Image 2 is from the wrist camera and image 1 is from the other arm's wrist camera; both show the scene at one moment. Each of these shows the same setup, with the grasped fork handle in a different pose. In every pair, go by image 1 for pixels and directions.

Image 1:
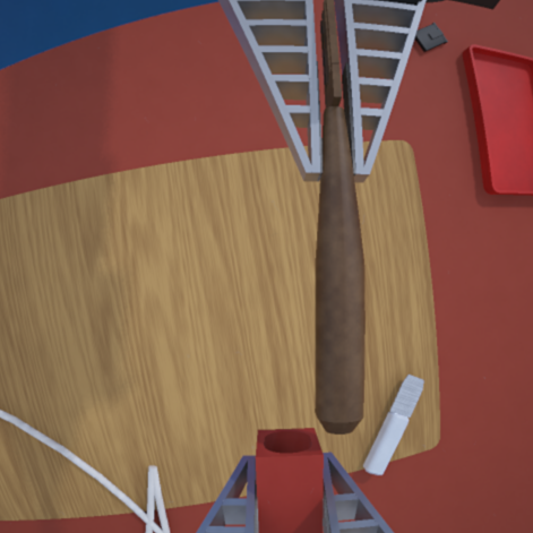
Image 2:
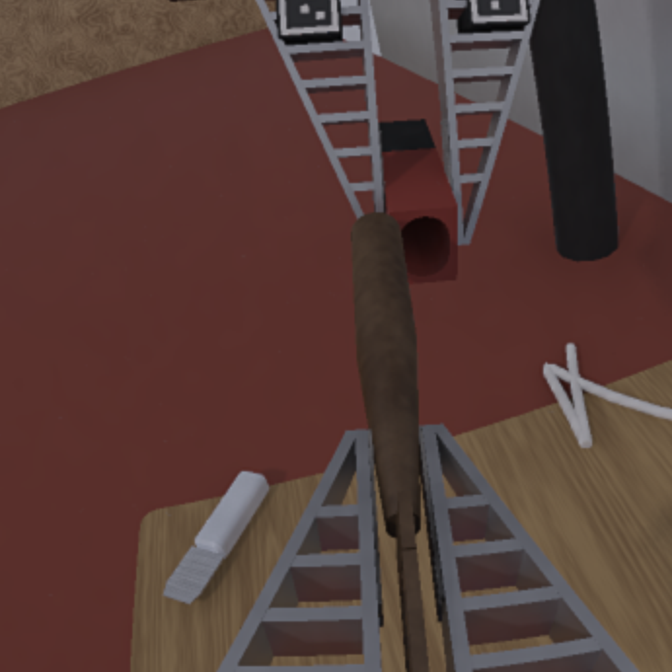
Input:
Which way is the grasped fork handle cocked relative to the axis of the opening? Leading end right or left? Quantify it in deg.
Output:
Left, 1 degree
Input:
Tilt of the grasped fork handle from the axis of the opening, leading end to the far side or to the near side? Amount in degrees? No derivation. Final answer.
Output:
Near side, 2 degrees
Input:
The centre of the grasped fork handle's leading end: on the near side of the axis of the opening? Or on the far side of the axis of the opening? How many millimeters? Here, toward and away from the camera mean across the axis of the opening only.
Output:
Near side, 8 mm
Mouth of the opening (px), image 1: [287, 441]
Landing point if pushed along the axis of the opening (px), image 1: [338, 450]

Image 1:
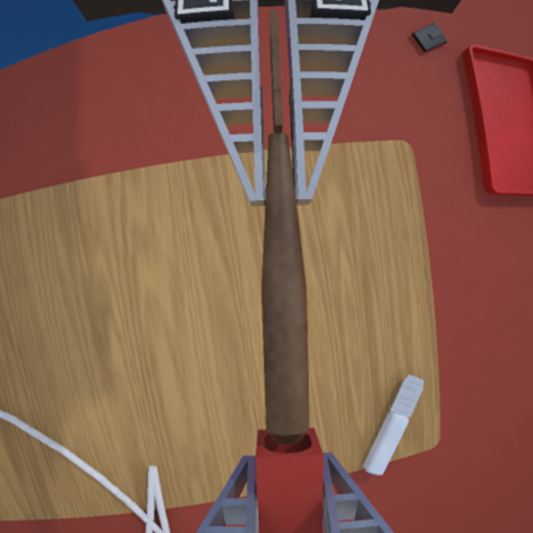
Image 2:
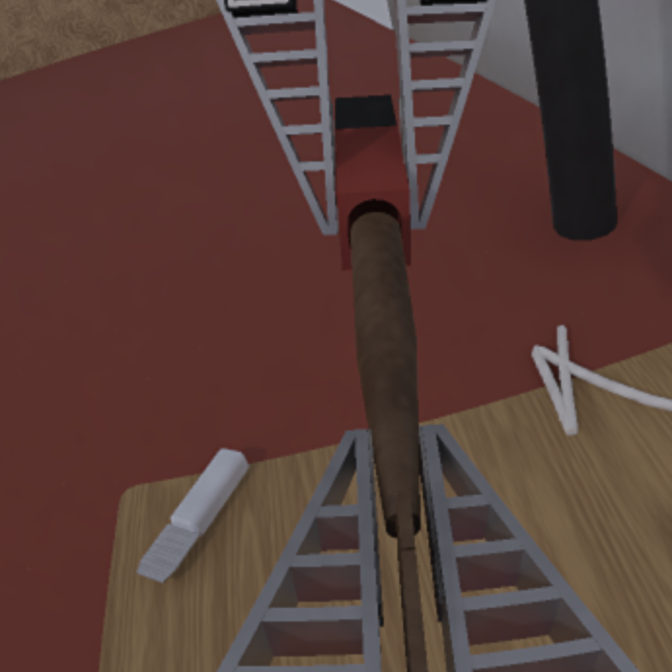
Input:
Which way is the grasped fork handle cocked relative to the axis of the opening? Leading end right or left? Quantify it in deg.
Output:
0 degrees
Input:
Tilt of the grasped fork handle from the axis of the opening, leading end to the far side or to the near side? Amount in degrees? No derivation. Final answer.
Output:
0 degrees
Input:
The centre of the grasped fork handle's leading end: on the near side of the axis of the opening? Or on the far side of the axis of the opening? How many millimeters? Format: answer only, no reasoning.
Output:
0 mm
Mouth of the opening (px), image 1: [287, 441]
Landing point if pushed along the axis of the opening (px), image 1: [287, 441]

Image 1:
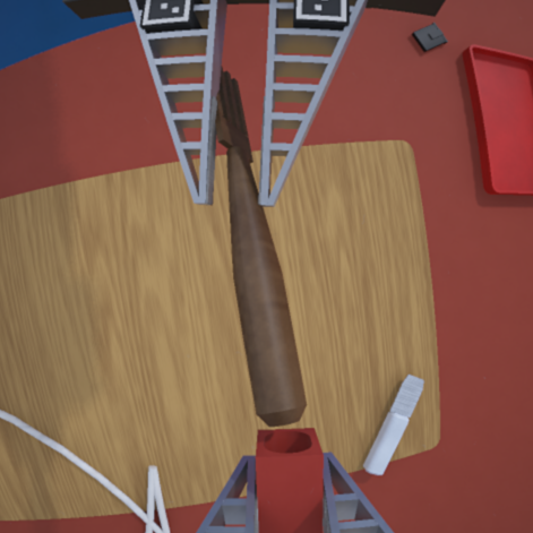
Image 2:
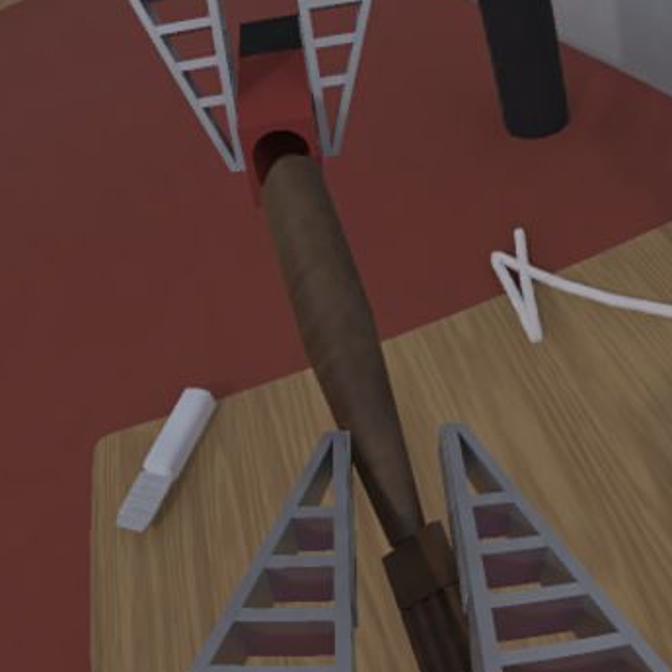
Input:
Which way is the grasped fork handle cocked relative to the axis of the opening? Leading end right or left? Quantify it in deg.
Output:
Right, 9 degrees
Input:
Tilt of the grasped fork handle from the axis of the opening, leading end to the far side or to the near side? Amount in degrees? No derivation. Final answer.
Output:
Near side, 13 degrees
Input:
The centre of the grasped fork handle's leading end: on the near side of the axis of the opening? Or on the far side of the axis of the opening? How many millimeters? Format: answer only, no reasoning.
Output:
Near side, 2 mm
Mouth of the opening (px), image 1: [287, 441]
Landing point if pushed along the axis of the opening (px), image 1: [285, 444]

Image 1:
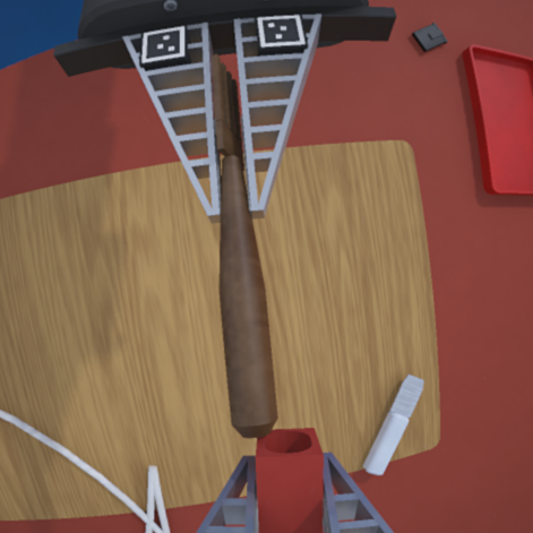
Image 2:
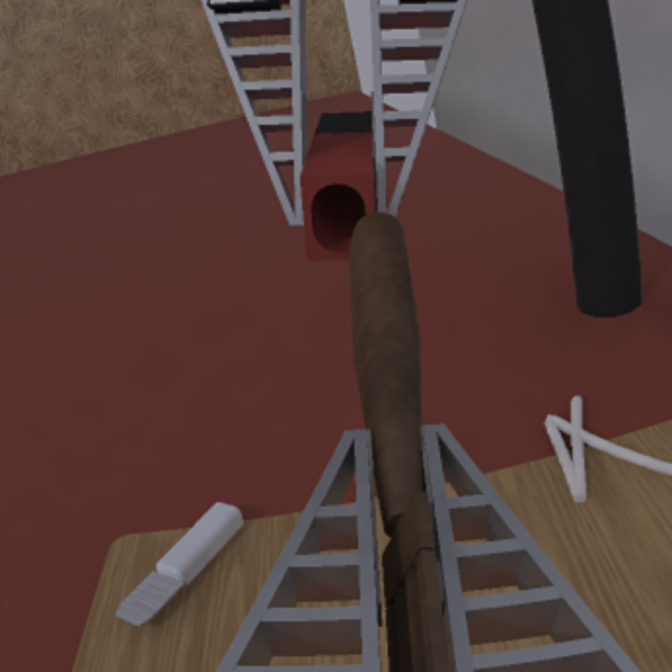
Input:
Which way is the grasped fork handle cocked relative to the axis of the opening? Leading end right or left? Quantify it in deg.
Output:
Right, 4 degrees
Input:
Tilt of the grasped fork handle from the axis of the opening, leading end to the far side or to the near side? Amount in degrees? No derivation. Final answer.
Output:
Near side, 9 degrees
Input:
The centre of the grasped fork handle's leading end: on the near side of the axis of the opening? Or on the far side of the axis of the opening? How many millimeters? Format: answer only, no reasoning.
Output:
Far side, 4 mm
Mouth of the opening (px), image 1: [287, 441]
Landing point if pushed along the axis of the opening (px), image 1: [256, 437]
